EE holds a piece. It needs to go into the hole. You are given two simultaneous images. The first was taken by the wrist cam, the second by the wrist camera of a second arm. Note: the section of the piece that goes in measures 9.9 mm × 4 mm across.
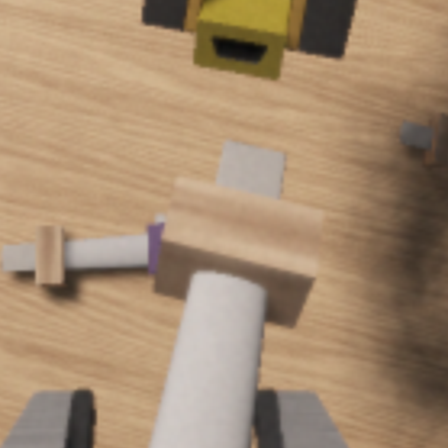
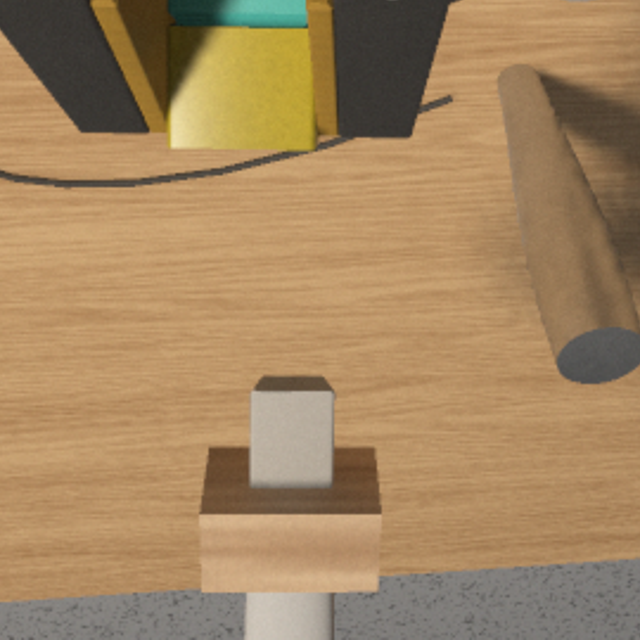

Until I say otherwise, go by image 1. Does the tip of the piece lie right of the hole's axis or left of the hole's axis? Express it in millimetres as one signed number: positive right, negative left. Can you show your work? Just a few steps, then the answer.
Leading end at [253, 153], hole at [238, 50]
Gap along the axis ≈ 28.5 mm
Pushed straight in, it lands at [271, 48]
Its miss has a component of 31.6 px right
Scale that way ≈ 5.35 px/mm
Offset = 31.6 / 5.35 = 5.9 mm
=> 5.9
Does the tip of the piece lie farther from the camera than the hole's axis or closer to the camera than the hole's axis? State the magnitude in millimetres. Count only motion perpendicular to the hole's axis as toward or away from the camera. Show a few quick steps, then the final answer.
Image 1: leading end at [253, 153], hole at [238, 50]
Image 2: leading end at [293, 383], hole at [245, 141]
Let g be the gap along the axis, d the offset away from image 1's camera, and s the offset to the right in image 1
s ≈ 5.9 mm
In image 1 it looks 15.3 mm out along the axis: 0.6 g + 0.8 d - 0.03 s = 15.3
In image 2 it looks 28.5 mm out along the axis: 0.99 g - 0.17 d + 0.01 s = 28.5
Solving: g = 28.4 mm, d = -1.9 mm
=> closer, 1.9 mm
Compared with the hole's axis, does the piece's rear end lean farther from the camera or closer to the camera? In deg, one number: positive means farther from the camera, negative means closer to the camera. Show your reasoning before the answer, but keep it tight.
If it were straight, the piece would be seen about 44° from end-on
It's seen about 51° from end-on
Its rear end leans 51 - 44 = 7° farther from the camera, so its leading end points closer to the camera
=> 7
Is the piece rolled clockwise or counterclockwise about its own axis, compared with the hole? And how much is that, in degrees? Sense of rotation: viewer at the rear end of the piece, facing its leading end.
clockwise, 3°
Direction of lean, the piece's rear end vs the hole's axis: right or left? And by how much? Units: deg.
0°
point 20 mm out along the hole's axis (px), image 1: [223, 119]
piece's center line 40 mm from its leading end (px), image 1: [207, 412]
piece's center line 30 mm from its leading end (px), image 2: [289, 603]
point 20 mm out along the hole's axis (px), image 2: [244, 307]
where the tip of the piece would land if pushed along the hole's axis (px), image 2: [295, 144]
